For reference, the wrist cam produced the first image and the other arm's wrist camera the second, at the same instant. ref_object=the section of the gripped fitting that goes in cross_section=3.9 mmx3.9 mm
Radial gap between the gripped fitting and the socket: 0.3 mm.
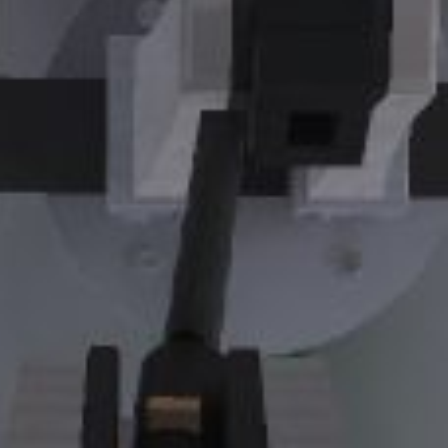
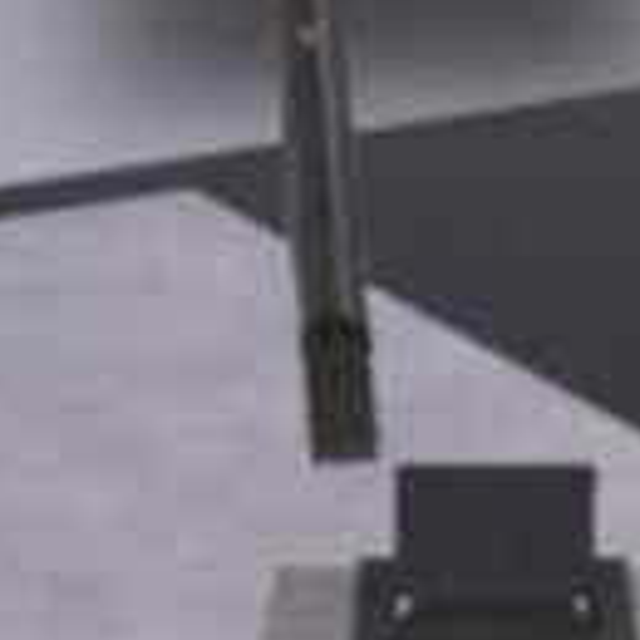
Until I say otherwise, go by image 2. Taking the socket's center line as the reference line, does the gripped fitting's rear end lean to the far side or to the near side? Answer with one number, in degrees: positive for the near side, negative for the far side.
-15
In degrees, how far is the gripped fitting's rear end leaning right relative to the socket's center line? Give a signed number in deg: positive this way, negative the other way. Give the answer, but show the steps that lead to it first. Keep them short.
Tip at (344, 454)
20 mm back along its center line: (317, 124)
If it were straight, that would be at (342, 89)
The difference has a component of 30.0 px left
At about 17.68 px/mm, that's 30.0 / 17.68 = 1.7 mm
Its rear end leans asin(1.7 / 20) = 5° that way, so its tip points right
=> -5
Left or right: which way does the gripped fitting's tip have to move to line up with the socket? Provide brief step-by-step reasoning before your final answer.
Tip at (344, 454), socket at (493, 466)
Gap along the axis ≈ 0.7 mm
Pushed straight in, it lands at (344, 467)
Its miss has a component of 148.6 px left
Scale that way ≈ 17.92 px/mm
Offset = 148.6 / 17.92 = 8.3 mm
=> right
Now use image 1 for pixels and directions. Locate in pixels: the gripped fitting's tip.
(222, 127)
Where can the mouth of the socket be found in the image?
(311, 131)
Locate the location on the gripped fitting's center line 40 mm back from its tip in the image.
(180, 428)
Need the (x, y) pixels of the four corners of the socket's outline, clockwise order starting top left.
(289, 113), (338, 114), (333, 147), (285, 147)
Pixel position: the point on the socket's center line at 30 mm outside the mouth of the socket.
(326, 404)
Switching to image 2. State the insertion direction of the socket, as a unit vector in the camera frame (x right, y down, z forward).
[0.00, 1.00, 0.08]
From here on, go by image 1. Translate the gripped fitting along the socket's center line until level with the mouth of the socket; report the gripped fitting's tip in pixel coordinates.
(222, 121)
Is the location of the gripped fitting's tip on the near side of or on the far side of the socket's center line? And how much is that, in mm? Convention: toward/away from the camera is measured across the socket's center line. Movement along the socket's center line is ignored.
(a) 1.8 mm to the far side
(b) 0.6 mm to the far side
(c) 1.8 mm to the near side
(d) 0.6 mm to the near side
c
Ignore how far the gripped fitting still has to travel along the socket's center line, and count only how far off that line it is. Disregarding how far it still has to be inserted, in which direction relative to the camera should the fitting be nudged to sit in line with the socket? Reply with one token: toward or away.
away
